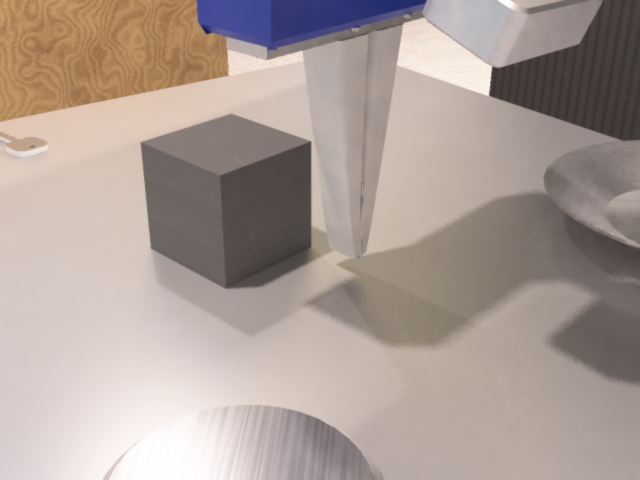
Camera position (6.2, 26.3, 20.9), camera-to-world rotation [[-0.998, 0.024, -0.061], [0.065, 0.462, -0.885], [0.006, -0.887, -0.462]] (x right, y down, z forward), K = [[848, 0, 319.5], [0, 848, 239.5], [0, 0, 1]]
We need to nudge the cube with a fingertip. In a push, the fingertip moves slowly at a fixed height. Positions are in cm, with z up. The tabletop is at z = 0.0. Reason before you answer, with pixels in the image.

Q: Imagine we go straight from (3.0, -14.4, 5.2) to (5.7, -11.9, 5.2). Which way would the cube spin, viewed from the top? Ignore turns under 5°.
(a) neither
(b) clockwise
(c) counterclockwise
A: Center of mass: (228, 196)
Path: (328, 143) to (277, 163)
Looking along the push, its line passes 2.5 cm left of the center of mass.
Pushing on the left turns it clockwise.
Answer: b
